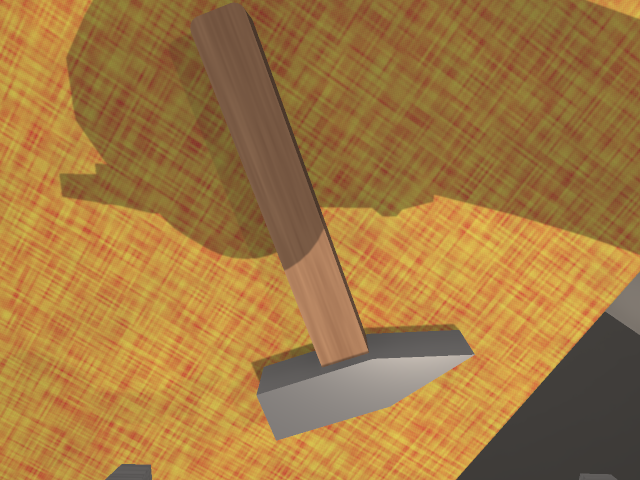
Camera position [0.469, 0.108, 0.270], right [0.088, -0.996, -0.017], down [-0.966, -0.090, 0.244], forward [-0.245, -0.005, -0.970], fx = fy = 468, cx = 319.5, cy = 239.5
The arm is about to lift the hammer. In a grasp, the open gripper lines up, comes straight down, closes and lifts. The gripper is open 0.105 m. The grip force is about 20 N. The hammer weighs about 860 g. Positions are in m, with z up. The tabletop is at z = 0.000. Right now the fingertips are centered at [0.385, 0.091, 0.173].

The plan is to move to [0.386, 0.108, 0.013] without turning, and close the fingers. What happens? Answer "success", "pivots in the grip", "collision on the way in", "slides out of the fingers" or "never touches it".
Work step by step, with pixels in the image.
Open fingertips: [223, 267] and [405, 270]
Their height above the table: 0.013 m
Way in: clear.
The fingers overlap it by 0.011 m from their tips.
Width at the pads: 0.032 m
Once gripped, the pads press on it about 20° from head-on.
Weight: about 860 g
Center of mass: [341, 362], 0.060 m horizontally from the middle of where it's gripped
That's more twist than the pads can resist.
Answer: pivots in the grip
